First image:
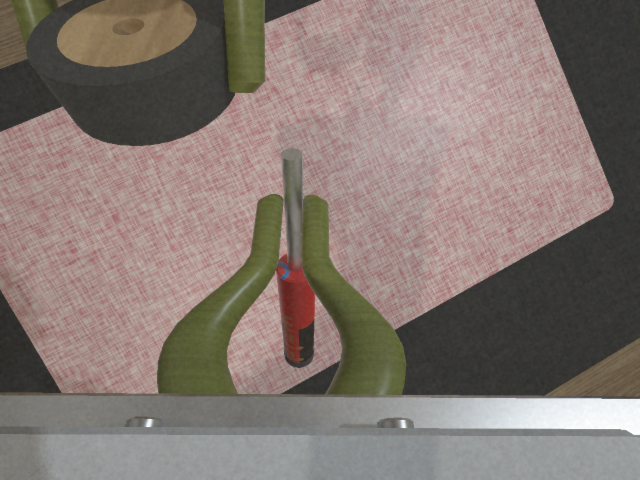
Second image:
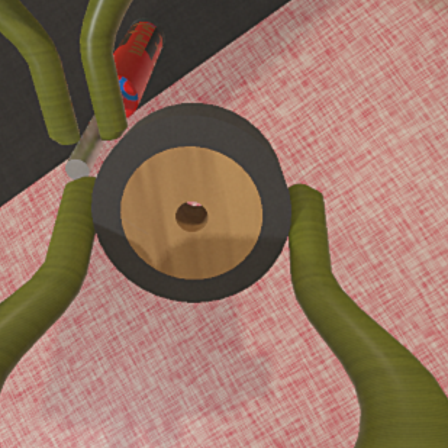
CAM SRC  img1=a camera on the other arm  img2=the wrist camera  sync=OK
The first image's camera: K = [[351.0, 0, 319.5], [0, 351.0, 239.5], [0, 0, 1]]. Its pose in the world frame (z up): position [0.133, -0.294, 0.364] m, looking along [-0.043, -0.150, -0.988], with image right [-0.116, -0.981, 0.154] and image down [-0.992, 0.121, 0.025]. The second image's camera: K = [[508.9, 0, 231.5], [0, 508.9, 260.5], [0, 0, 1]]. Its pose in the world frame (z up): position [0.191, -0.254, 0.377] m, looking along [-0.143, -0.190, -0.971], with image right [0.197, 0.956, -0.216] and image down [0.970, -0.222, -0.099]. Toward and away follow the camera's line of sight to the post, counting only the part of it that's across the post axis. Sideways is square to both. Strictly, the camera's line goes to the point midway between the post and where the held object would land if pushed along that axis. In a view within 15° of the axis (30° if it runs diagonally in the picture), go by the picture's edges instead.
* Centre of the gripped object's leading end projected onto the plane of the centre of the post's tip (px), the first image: (177, 152)
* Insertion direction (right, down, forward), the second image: [0.01, -0.62, 0.78]
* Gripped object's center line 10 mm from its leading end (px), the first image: (135, 42)
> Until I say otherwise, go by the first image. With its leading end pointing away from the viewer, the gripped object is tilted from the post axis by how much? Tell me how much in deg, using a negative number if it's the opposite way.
11
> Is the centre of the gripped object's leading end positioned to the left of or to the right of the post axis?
Left
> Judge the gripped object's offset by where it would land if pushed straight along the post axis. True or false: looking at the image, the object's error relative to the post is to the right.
False
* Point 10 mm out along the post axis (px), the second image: (64, 194)
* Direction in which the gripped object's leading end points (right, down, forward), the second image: [0.00, -0.44, 0.90]
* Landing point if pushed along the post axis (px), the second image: (200, 157)
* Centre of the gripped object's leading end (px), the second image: (196, 192)
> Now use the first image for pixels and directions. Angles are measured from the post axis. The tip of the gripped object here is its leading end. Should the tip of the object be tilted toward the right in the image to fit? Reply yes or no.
no
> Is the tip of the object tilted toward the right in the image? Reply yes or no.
yes
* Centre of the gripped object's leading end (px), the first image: (158, 91)
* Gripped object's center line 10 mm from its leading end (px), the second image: (192, 211)
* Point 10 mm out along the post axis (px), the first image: (290, 113)
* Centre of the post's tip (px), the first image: (291, 154)
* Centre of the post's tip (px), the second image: (77, 170)
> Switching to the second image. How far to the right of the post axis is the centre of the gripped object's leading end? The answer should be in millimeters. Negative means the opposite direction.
23.3
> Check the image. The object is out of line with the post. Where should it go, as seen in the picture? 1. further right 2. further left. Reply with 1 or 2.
2
